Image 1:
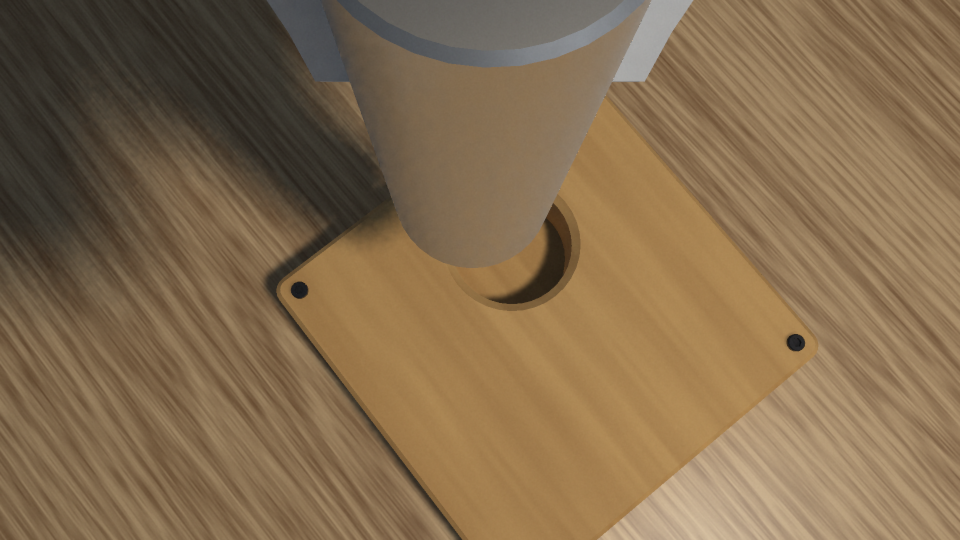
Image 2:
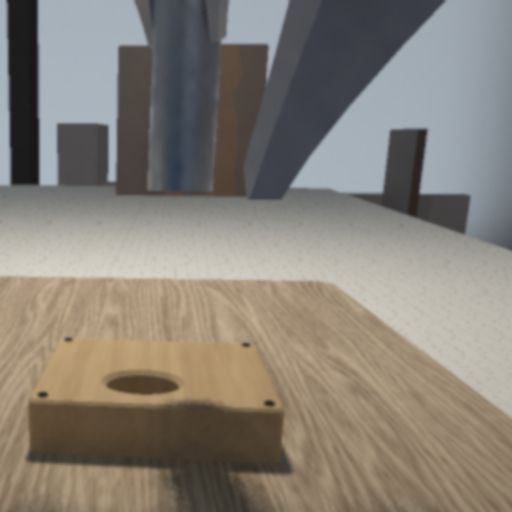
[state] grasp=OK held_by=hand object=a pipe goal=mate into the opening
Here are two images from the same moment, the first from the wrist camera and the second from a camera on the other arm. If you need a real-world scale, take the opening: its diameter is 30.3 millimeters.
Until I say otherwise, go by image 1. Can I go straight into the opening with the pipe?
Not yet. Tilt the pipe's tail end 2° up in the image, pivoting on its bottom. Shift the pipe 9 mm right and 8 mm up in the image. Then push it straight in.
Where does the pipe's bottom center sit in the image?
(472, 190)
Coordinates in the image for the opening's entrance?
(511, 242)
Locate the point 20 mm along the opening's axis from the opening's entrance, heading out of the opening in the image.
(515, 224)
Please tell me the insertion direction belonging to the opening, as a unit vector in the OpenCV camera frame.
[0.00, 0.18, 0.98]
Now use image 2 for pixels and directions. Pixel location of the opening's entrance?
(142, 381)
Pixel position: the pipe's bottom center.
(180, 190)
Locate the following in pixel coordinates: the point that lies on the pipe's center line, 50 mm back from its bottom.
(186, 50)
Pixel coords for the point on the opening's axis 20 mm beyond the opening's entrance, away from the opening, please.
(144, 334)
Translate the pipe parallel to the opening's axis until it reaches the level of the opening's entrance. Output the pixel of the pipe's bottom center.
(172, 382)
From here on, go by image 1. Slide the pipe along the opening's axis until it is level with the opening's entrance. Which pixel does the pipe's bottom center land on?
(474, 274)
